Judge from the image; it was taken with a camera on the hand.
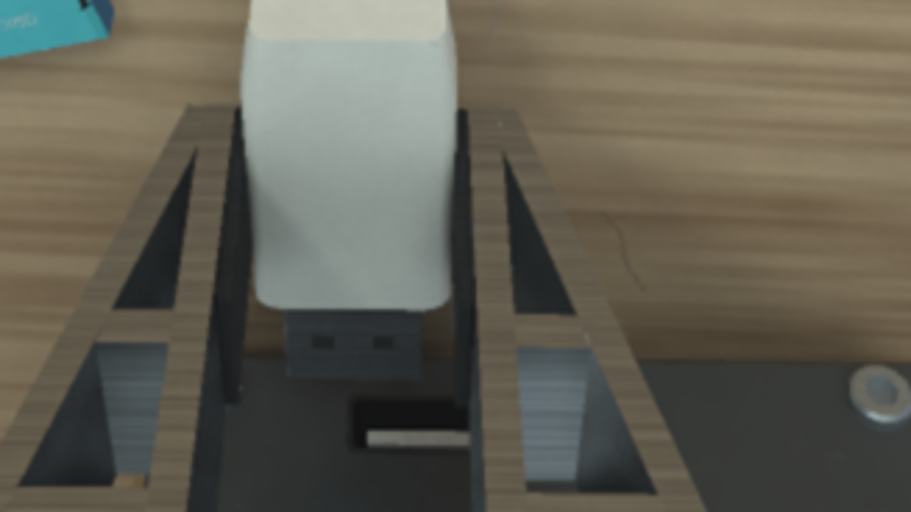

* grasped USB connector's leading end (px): (354, 358)
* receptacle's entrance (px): (418, 424)
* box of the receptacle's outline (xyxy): [351, 399, 485, 449]
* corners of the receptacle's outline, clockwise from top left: (353, 399), (483, 401), (485, 449), (351, 448)
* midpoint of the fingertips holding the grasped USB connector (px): (352, 160)
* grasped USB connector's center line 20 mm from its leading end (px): (352, 216)
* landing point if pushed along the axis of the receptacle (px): (355, 428)
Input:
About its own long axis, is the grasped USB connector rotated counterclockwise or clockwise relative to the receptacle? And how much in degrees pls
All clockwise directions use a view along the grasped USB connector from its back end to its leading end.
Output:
0°
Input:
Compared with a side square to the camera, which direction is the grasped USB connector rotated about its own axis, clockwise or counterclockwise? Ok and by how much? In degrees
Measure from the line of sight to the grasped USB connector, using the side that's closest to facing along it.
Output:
2° clockwise
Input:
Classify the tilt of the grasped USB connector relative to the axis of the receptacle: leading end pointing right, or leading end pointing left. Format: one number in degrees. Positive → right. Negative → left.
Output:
0
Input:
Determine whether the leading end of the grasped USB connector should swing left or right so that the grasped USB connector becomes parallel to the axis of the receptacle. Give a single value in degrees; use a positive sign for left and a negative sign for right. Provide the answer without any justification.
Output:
0
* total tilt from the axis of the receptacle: 0°
